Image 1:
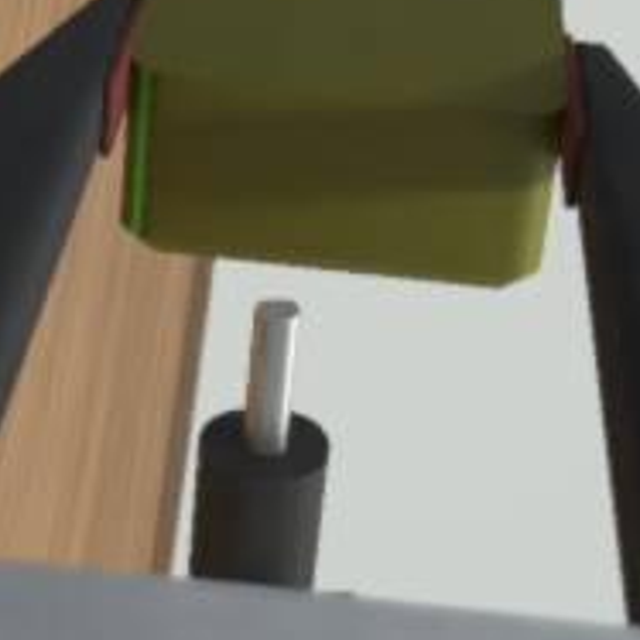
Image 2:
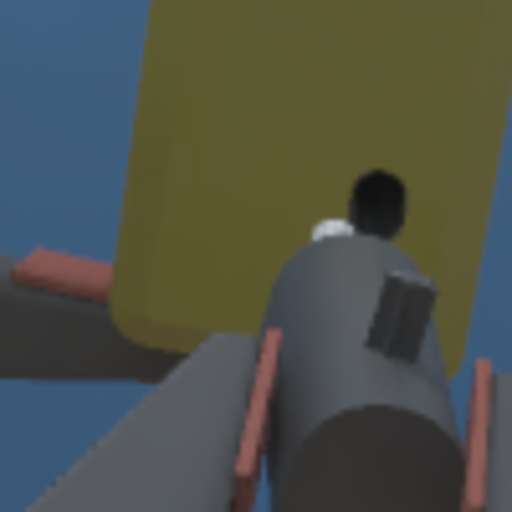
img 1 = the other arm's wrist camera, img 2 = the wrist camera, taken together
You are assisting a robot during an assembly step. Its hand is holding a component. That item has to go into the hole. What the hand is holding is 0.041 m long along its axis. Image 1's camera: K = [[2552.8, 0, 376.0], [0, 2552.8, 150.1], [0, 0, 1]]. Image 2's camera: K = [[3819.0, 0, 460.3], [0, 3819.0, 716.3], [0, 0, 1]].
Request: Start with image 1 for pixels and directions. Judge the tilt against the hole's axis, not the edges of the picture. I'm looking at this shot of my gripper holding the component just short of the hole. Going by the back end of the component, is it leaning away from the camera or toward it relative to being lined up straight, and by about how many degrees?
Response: Away from the camera, 5.7°

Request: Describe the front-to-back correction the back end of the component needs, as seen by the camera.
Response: Leaning toward the camera

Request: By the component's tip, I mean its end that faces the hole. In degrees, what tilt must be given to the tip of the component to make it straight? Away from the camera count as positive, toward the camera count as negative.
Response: +5.7°

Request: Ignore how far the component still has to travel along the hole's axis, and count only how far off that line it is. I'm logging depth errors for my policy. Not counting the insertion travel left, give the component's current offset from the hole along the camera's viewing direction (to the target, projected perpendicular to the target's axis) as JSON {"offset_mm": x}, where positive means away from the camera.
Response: {"offset_mm": -2.2}
